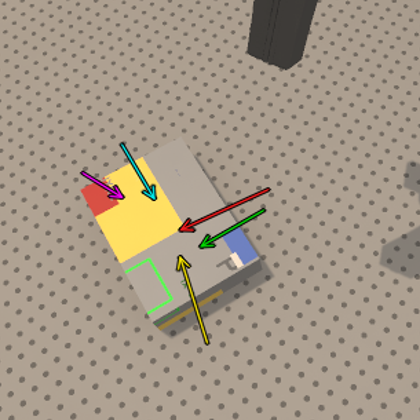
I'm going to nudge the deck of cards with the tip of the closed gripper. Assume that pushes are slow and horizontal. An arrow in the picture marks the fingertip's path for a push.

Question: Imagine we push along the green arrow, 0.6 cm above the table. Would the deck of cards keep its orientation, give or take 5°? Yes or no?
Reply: No
